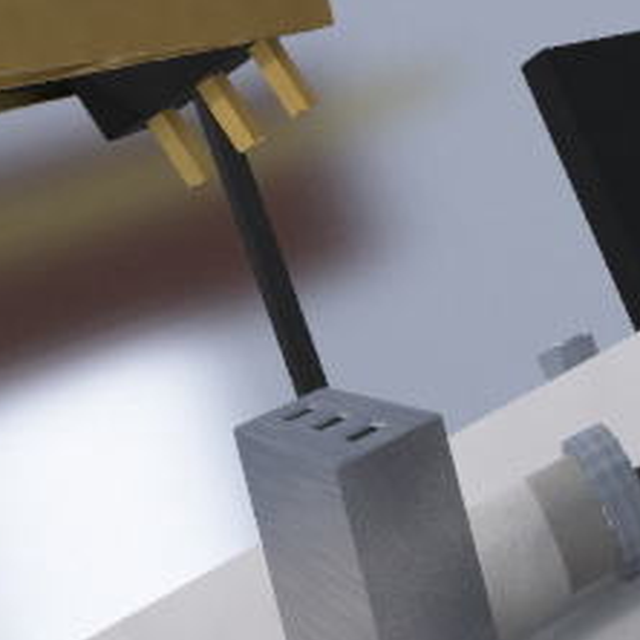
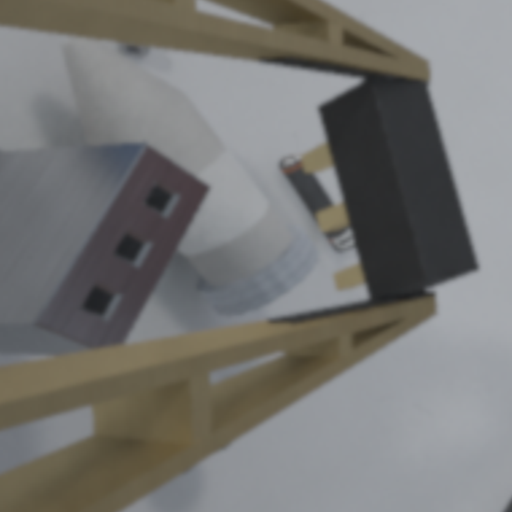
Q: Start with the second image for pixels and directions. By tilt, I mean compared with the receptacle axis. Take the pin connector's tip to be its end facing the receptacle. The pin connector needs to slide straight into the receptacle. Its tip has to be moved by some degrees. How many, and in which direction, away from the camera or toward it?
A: 8.5 degrees, toward the camera.
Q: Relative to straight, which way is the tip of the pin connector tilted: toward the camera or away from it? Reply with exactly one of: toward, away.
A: away
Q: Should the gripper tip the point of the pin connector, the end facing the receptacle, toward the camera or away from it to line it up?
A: Toward the camera
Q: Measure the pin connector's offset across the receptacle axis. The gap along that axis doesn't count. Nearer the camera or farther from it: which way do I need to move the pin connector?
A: Nearer the camera.
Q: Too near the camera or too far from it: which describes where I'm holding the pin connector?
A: Too far from it.
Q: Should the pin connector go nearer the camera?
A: Yes
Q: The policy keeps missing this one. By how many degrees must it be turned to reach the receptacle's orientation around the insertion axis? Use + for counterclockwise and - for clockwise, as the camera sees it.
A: -33.3°
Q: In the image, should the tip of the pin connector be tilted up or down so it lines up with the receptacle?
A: up
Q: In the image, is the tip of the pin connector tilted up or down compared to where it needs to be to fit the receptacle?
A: down
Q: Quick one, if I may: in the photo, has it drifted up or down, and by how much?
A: Up, 4.6 mm
